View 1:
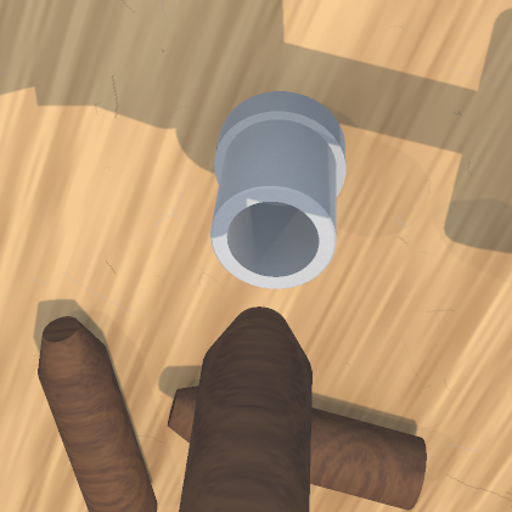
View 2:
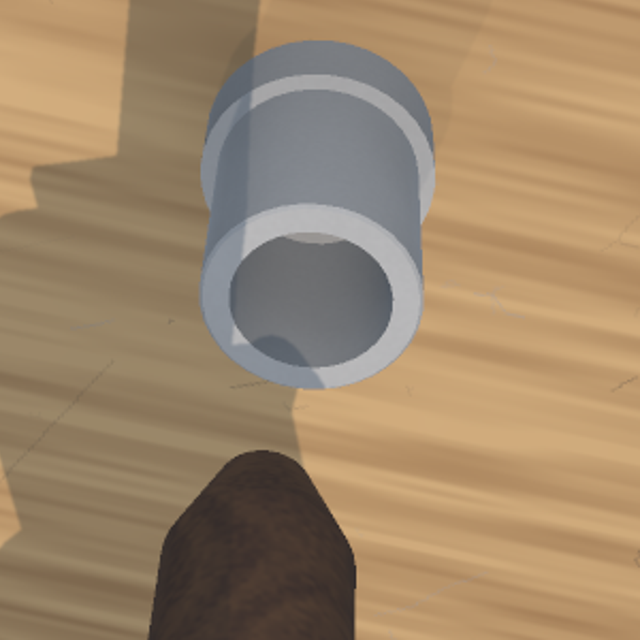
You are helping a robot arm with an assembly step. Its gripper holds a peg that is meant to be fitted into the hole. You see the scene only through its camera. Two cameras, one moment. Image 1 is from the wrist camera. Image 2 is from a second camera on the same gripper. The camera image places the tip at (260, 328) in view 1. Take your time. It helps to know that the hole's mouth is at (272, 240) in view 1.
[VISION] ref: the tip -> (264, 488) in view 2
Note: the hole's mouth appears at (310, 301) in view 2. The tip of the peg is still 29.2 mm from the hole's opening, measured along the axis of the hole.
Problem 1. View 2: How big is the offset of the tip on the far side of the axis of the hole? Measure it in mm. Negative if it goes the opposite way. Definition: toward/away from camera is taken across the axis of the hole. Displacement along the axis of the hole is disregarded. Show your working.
View 2: tip at (264, 488), hole at (310, 301)
View 1: tip at (260, 328), hole at (272, 240)
Let g be the gap along the axis, d the offset away from view 2's camera, and s the offset to the right in view 2
s ≈ -3.4 mm
In view 2 it looks 17.7 mm out along the axis: 0.58 g + 0.81 d + 0.01 s = 17.7
In view 1 it looks -0.6 mm across the axis (right is positive): -0.99 d - 0.11 s = -0.6
Solving: g = 29.2 mm, d = 1.0 mm
Answer: 1.0

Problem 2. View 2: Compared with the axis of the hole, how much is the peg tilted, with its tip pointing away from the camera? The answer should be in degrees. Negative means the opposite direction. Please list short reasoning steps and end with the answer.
If it were straight, the peg would be seen about 41° from end-on
It's seen about 41° from end-on
Its back end leans 41 - 41 = 0°
Answer: 0

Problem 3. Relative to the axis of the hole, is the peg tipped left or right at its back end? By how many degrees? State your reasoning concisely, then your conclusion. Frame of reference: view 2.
Tip at (264, 488)
10 mm back along its center line: (258, 563)
If it were straight, that would be at (258, 563)
The difference has a component of 0.2 px left
At about 11.15 px/mm, that's 0.2 / 11.15 = 0.0 mm
Its back end leans asin(0.0 / 10) = 0° that way
Answer: 0 deg

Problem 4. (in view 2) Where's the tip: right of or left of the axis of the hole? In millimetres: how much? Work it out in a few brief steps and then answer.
Tip at (264, 488), hole at (310, 301)
Gap along the axis ≈ 29.2 mm
Pushed straight in, it lands at (278, 306)
Its miss has a component of 31.3 px left
Scale that way ≈ 9.18 px/mm
Offset = 31.3 / 9.18 = 3.4 mm
Answer: 3.4 mm left
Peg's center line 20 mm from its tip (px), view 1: (252, 419)
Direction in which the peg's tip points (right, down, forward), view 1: [0.08, -0.44, 0.90]
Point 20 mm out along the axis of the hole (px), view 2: (304, 420)
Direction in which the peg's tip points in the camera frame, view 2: [0.08, -0.44, 0.90]
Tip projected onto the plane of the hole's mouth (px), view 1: (271, 224)
